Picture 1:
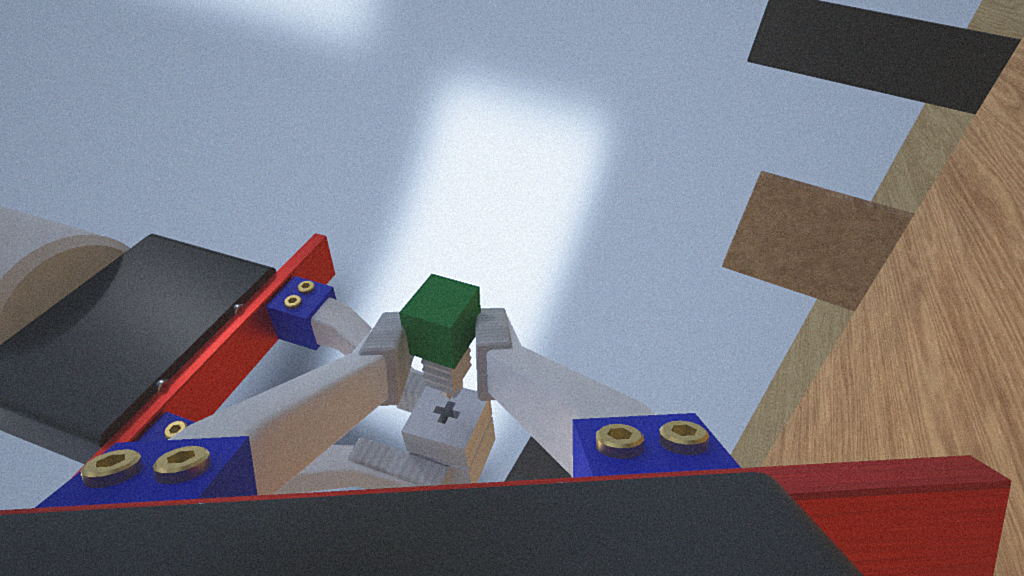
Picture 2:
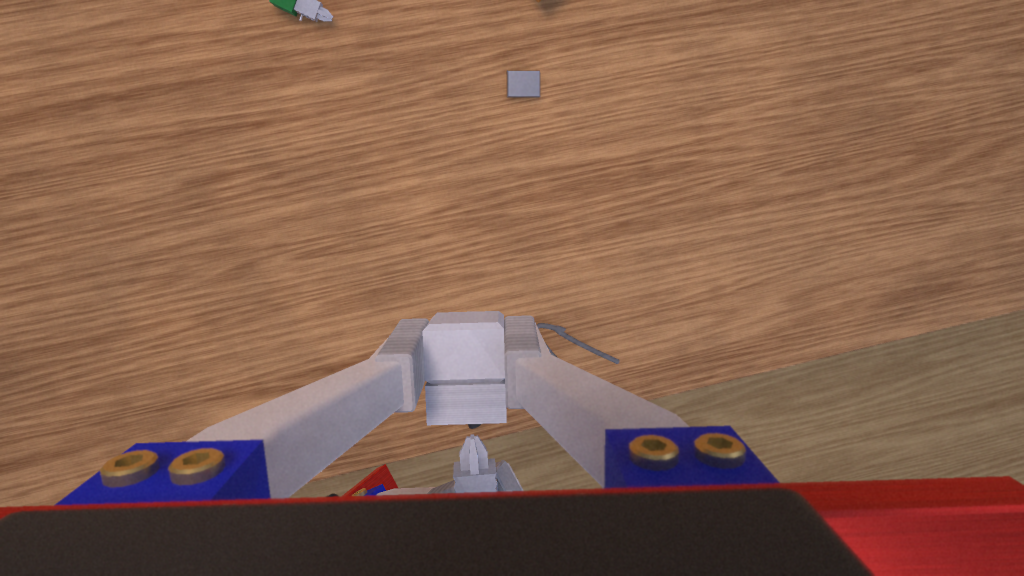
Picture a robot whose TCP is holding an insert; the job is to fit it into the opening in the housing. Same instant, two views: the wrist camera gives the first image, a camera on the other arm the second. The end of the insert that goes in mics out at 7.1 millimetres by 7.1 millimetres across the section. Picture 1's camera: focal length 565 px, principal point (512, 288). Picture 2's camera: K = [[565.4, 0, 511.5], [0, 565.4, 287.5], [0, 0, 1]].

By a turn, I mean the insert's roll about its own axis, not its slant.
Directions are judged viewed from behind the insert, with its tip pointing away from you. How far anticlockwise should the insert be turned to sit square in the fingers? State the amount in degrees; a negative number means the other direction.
26

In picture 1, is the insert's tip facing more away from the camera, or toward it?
away

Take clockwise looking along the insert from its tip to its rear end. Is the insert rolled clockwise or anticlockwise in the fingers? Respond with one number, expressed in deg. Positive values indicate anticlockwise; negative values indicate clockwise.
26

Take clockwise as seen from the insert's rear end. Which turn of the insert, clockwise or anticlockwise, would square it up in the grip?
anticlockwise

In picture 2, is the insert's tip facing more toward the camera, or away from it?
toward
